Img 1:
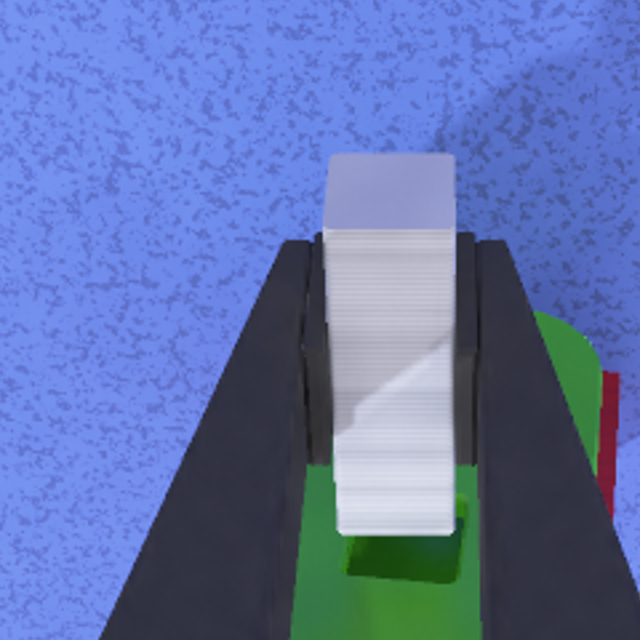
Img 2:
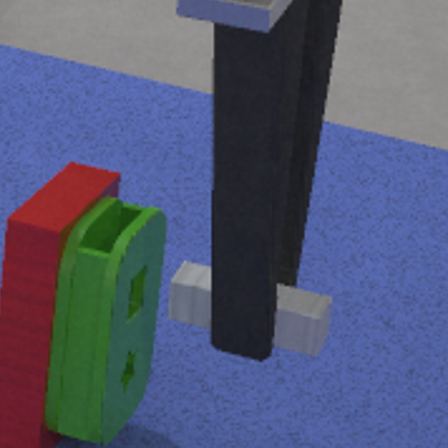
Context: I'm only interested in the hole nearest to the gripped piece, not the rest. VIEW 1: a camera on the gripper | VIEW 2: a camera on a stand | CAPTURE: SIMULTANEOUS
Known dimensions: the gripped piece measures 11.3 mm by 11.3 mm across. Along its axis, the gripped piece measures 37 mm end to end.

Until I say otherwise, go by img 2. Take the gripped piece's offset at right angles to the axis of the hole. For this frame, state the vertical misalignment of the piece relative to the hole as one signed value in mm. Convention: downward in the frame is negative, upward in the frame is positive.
+3.4 mm
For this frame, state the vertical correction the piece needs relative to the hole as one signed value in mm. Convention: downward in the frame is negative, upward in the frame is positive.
-3.4 mm
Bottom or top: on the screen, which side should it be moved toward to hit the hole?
bottom
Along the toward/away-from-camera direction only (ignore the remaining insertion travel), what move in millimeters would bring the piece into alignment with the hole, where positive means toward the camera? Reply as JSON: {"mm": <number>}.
{"mm": -1.4}
